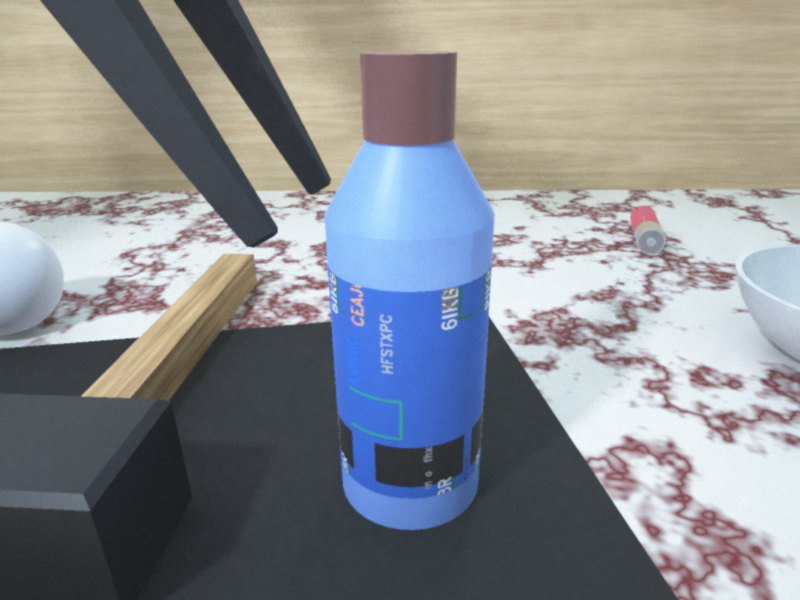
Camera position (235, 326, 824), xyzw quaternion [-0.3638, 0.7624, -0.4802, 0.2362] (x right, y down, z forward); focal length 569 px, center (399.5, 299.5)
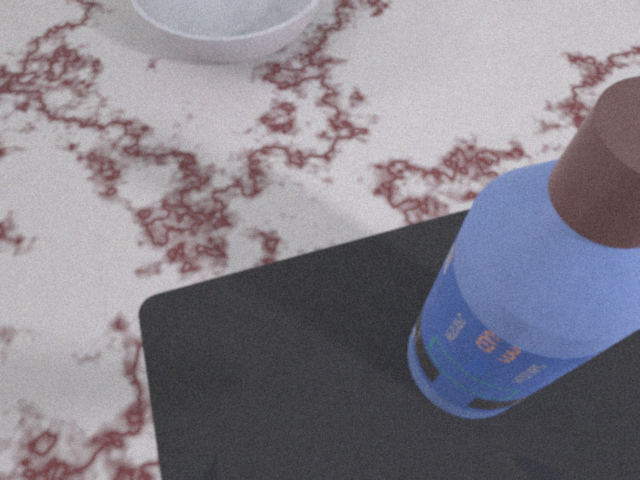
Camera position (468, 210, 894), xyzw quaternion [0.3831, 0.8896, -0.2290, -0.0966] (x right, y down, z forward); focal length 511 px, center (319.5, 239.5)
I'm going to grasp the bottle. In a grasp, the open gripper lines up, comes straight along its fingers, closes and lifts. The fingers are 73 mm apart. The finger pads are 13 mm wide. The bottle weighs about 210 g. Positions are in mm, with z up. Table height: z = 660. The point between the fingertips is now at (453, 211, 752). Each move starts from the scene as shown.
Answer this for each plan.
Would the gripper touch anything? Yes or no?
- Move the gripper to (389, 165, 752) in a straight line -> Yes
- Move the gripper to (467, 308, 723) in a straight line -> No
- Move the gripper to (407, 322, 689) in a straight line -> Yes
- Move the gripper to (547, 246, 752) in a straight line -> No
